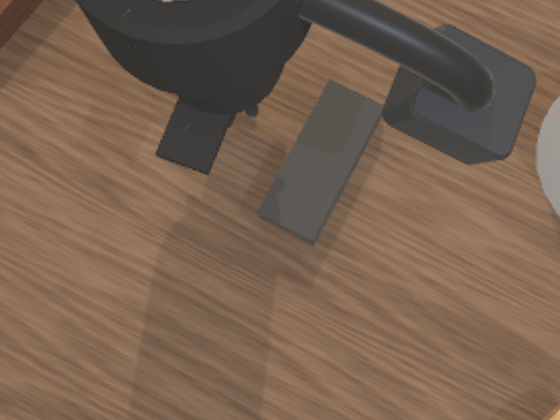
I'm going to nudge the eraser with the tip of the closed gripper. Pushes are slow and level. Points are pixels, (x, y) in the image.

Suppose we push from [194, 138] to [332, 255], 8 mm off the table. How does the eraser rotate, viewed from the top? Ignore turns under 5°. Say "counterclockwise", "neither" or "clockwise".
counterclockwise
